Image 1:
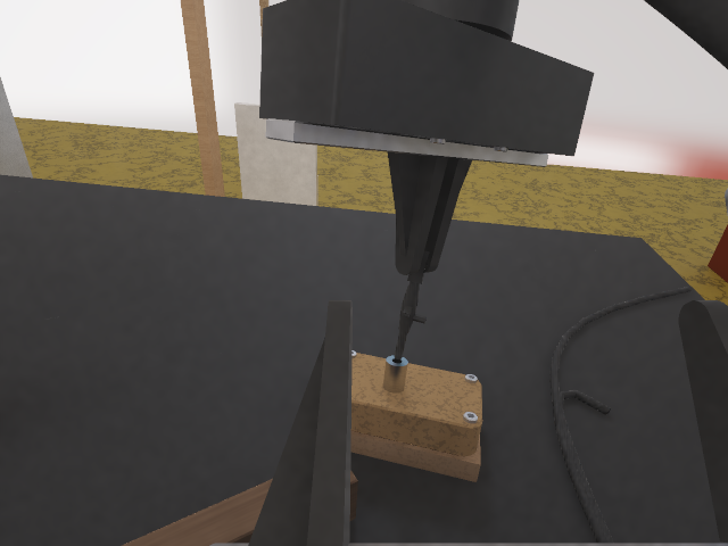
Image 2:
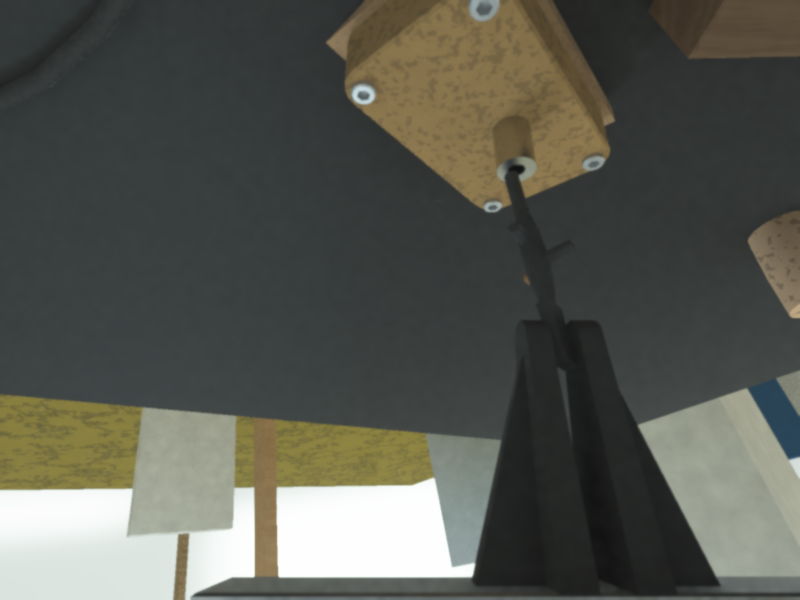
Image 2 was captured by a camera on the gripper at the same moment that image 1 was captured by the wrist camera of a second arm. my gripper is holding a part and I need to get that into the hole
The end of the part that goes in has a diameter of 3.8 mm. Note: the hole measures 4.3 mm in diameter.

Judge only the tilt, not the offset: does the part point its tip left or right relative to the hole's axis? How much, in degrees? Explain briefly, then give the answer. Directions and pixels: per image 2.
Tip at (511, 175)
50 mm back along its center line: (559, 344)
If it were straight, that would be at (534, 359)
The difference has a component of 26.5 px right
At about 4.89 px/mm, that's 26.5 / 4.89 = 5.4 mm
Its tail end leans asin(5.4 / 50) = 6° that way, so its tip points left
So: Left, 6 deg
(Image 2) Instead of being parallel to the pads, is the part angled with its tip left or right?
Left
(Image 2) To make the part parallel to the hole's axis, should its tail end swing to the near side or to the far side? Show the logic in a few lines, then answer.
If it were straight, the part would be seen about 53° from end-on
It's seen about 45° from end-on
Its tail end leans 53 - 45 = 8° to the near side, so its tip points to the far side
So: Far side
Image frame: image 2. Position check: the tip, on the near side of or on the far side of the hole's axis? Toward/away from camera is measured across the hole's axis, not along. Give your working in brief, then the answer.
Image 2: tip at (511, 175), hole at (516, 170)
Image 1: tip at (397, 357), hole at (397, 360)
Let g be the gap along the axis, d the offset away from image 2's camera, and s the offset to the right in image 2
s ≈ -1.6 mm
In image 2 it looks 1.2 mm out along the axis: 0.79 g + 0.61 d = 1.2
In image 1 it looks 0.1 mm across the axis (right is positive): -0.88 d - 0.48 s = 0.1
Solving: g = 0.9 mm, d = 0.8 mm
So: Far side
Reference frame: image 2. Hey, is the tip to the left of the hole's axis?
Yes
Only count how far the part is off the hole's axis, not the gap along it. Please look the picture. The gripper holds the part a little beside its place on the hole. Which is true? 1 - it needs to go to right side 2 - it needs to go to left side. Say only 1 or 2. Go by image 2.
1
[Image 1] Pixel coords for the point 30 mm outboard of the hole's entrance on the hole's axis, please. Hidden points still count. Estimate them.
(405, 300)
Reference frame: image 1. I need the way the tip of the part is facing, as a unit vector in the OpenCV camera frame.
[-0.15, 0.88, 0.46]
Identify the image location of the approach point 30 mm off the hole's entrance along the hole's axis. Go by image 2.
(530, 272)
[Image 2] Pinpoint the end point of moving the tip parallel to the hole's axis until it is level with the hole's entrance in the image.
(510, 173)
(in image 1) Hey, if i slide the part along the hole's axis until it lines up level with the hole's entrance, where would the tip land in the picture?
(397, 359)
